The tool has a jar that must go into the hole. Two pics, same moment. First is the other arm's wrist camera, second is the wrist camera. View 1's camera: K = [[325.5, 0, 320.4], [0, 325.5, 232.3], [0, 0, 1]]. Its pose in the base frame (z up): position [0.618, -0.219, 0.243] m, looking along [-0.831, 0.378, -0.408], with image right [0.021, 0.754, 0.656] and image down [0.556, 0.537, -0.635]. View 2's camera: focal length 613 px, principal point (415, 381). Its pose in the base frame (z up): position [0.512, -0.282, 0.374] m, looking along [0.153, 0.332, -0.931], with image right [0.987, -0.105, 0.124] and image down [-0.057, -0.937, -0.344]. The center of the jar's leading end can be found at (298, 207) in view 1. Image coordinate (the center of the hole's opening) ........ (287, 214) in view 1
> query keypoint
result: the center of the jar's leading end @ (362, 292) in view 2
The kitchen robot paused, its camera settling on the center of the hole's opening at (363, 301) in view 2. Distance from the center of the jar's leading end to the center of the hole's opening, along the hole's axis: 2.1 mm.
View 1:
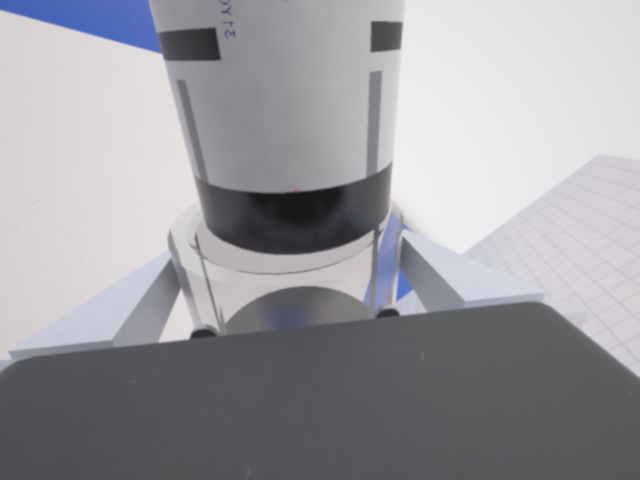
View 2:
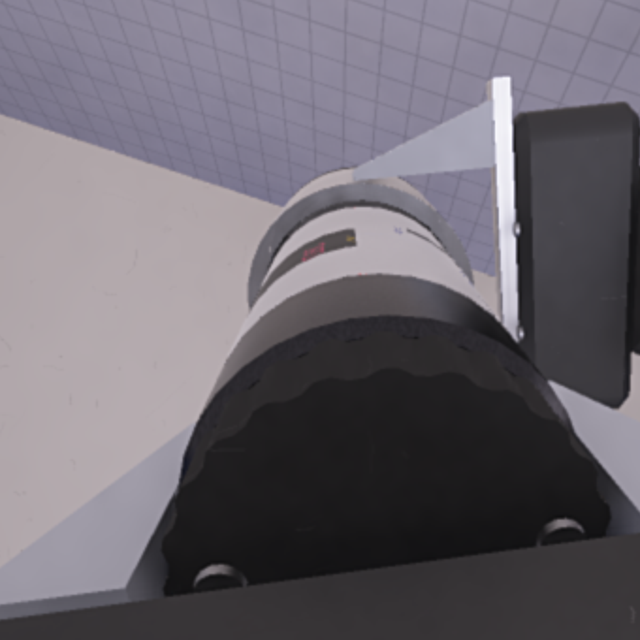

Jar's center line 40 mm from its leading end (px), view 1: (286, 68)
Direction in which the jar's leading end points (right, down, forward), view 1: [0.04, 0.86, 0.51]
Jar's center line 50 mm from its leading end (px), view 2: (368, 346)
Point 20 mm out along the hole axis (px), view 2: (364, 319)
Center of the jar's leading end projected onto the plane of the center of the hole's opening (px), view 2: (362, 290)
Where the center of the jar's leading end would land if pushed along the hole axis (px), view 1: (298, 213)
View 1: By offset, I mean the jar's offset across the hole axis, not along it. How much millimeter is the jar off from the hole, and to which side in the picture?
3.5 mm to the right
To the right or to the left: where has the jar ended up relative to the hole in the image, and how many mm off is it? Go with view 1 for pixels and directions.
To the right, 3.5 mm
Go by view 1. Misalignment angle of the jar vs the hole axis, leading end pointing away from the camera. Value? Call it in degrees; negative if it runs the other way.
1
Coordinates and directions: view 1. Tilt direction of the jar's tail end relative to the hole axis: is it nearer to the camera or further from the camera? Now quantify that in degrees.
Nearer, 1°
